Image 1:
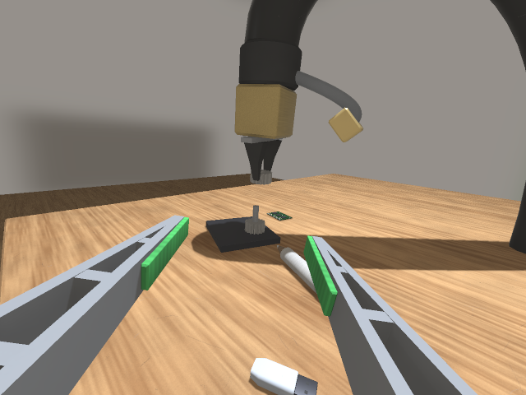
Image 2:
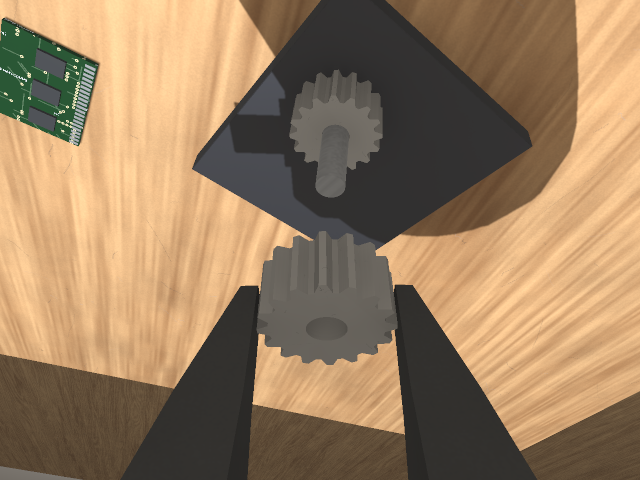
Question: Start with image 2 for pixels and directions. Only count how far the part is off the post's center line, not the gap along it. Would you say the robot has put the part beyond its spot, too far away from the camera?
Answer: No
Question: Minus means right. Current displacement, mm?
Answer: -1 mm
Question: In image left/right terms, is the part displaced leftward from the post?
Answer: No
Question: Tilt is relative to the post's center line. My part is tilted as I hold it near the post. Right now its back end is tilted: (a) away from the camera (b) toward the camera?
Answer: b
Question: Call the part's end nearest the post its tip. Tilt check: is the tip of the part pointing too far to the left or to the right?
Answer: left
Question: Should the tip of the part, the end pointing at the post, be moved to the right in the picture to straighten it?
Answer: Yes
